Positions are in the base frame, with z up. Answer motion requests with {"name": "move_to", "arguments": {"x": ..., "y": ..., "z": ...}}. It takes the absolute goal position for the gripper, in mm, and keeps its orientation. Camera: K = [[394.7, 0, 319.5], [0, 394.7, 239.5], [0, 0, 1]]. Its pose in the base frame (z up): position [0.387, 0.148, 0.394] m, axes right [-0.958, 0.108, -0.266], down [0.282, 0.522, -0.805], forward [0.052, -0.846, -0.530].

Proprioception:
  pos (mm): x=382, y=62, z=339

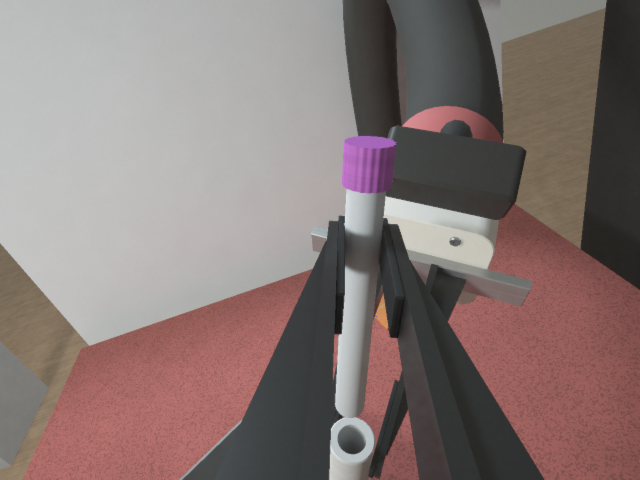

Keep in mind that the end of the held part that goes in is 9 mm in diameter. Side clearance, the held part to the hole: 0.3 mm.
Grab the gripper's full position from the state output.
x=382, y=62, z=339
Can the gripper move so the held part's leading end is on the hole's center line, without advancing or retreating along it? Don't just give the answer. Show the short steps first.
Now at x=382, y=62, z=339
Move by x=-1, y=3, z=-1
x: 382 - 1 = 381
y: 62 + 3 = 65
z: 339 - 1 = 338
Final answer: {"name": "move_to", "arguments": {"x": 381, "y": 65, "z": 338}}
